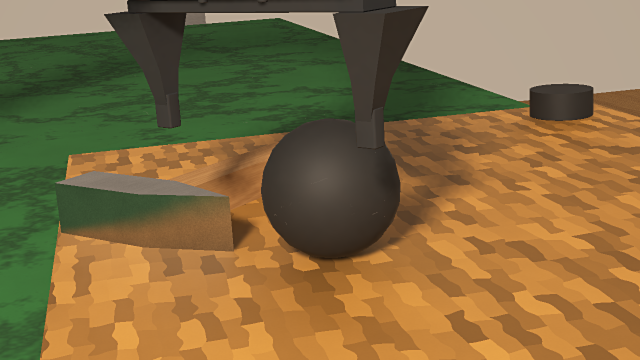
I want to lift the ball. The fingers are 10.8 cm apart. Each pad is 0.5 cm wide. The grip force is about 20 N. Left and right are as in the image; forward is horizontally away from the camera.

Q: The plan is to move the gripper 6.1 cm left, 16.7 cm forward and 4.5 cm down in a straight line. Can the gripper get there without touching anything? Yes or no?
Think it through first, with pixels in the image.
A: Path of the gripper's tip: (261, 135) to (186, 158)
Height above the table: 6.9 cm to 2.4 cm
After 4.6 cm, a finger hits the ball at (330, 150).
Answer: No
